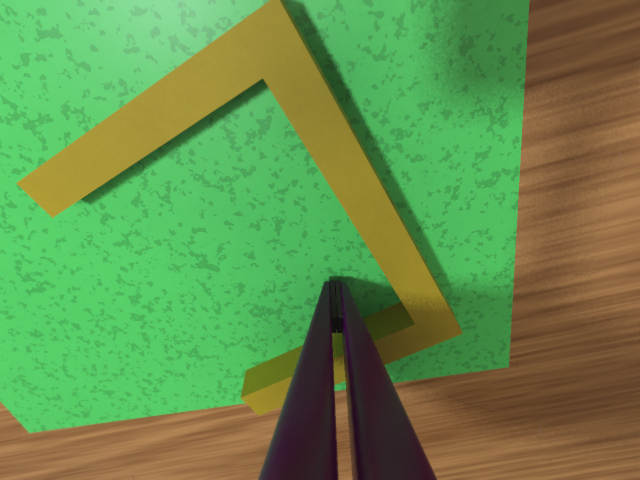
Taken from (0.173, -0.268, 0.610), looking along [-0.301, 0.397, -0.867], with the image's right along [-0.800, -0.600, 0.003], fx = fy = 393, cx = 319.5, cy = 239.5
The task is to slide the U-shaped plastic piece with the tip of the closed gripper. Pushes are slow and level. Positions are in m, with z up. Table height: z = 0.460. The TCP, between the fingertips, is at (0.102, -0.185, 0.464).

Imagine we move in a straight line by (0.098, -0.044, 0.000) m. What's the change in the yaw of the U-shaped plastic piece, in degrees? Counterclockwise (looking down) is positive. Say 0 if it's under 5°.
0

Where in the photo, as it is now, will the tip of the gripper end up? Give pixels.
(186, 64)
